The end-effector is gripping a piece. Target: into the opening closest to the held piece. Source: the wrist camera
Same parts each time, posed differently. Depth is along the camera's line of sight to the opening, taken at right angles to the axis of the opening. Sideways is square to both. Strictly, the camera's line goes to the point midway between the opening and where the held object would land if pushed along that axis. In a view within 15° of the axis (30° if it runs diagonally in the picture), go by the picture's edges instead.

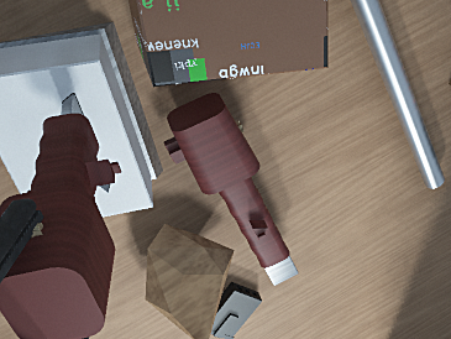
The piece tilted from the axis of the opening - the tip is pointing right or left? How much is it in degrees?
0 degrees
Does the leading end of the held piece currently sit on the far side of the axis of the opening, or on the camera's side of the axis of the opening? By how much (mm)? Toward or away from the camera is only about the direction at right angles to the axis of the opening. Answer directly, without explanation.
0.0 mm
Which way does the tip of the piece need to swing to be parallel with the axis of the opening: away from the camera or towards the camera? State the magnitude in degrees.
0 degrees
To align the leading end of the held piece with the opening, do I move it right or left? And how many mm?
0.0 mm
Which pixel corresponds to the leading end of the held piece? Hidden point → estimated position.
[74, 113]

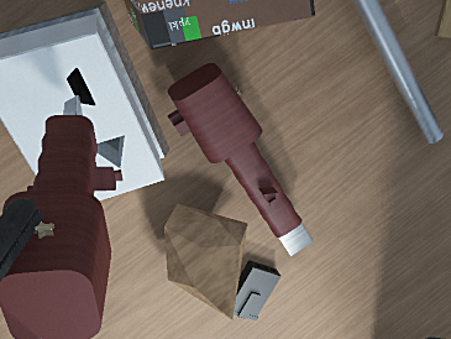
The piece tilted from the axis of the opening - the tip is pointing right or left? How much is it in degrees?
Right, 3 degrees
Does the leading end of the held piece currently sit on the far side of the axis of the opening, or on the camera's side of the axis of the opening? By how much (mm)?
Far side, 3.9 mm
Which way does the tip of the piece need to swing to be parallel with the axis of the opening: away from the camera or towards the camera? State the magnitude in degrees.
Away, 5 degrees
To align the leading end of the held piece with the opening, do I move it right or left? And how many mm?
Right, 1.3 mm
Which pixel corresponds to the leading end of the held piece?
[74, 114]

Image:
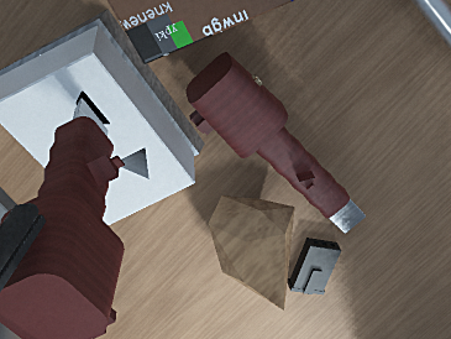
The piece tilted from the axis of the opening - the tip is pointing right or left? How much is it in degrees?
0 degrees
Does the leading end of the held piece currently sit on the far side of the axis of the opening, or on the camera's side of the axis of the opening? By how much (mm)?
0.0 mm
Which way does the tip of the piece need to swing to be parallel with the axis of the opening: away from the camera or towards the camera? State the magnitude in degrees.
Towards, 1 degree
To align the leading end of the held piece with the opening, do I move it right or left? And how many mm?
0.0 mm
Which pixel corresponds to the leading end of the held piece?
[89, 117]

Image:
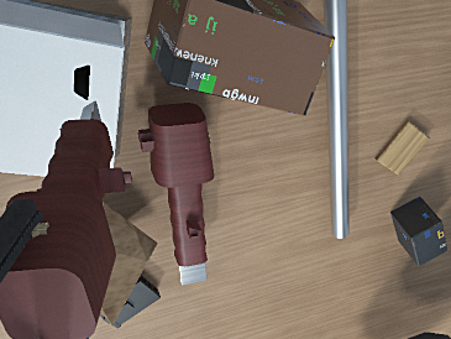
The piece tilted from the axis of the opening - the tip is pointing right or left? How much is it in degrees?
Right, 8 degrees
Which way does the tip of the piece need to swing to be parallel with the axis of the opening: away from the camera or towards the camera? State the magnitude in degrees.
Towards, 1 degree
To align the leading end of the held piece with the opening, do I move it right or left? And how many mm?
Left, 2.8 mm
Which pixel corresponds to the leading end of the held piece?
[93, 119]

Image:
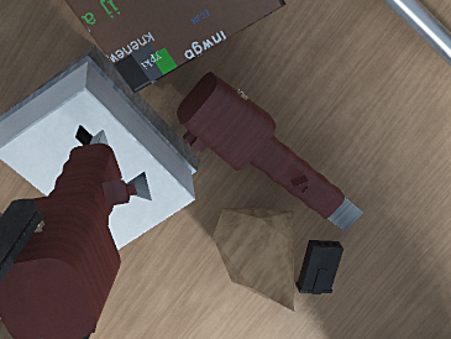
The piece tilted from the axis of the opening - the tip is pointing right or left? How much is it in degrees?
Right, 7 degrees
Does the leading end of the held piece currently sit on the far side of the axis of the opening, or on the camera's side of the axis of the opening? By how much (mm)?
Camera's side, 4.0 mm
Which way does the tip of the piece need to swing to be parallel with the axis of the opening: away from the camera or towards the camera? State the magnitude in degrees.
Towards, 7 degrees
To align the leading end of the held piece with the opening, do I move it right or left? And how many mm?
Left, 3.9 mm
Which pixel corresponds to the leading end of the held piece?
[103, 149]

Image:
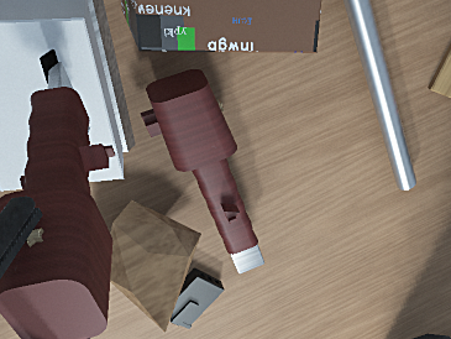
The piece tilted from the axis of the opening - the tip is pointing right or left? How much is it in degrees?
Left, 3 degrees
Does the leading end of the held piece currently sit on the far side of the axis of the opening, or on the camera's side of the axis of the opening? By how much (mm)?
Far side, 0.2 mm
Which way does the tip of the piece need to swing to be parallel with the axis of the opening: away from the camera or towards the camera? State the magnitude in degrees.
Away, 8 degrees
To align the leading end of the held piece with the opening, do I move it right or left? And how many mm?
Left, 2.8 mm
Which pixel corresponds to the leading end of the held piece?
[61, 81]
